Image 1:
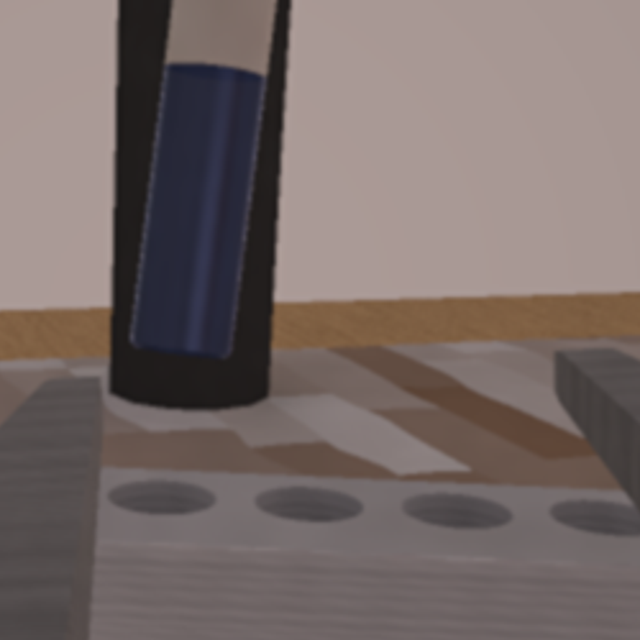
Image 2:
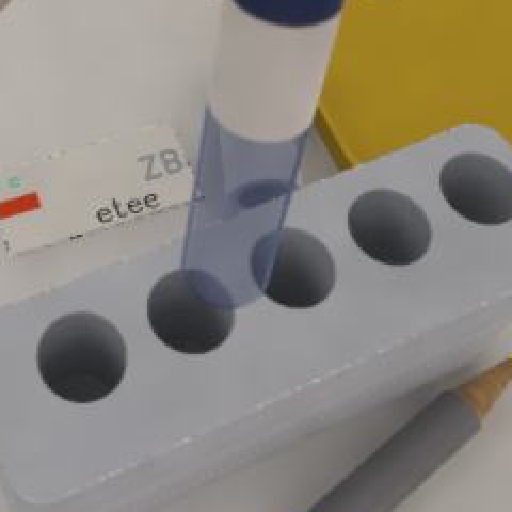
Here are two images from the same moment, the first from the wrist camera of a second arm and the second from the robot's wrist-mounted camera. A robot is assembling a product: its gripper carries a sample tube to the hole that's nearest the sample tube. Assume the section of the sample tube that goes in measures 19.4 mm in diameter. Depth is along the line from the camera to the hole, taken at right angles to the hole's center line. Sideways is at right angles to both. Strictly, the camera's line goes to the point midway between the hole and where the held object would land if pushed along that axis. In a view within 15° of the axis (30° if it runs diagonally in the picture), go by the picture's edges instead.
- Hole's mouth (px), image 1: [162, 497]
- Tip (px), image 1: [179, 352]
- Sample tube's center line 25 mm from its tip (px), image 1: [196, 222]
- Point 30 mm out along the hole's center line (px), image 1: [167, 349]
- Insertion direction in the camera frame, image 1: [-0.03, 0.98, 0.19]
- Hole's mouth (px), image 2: [190, 310]
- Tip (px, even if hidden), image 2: [224, 271]
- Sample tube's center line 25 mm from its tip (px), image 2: [239, 200]
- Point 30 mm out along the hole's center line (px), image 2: [204, 260]
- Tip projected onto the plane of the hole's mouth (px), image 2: [207, 321]
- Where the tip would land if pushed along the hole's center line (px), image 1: [174, 504]

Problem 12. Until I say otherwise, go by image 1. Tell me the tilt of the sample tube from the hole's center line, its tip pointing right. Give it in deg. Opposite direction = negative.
-5

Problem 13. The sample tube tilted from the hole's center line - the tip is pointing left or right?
Left

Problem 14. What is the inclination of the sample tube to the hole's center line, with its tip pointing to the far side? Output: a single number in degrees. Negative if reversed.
-10

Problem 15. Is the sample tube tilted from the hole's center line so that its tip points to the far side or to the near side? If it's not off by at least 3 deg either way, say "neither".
Near side

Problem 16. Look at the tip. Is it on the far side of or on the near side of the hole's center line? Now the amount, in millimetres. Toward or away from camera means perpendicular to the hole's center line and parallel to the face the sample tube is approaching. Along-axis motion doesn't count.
Near side, 4 mm
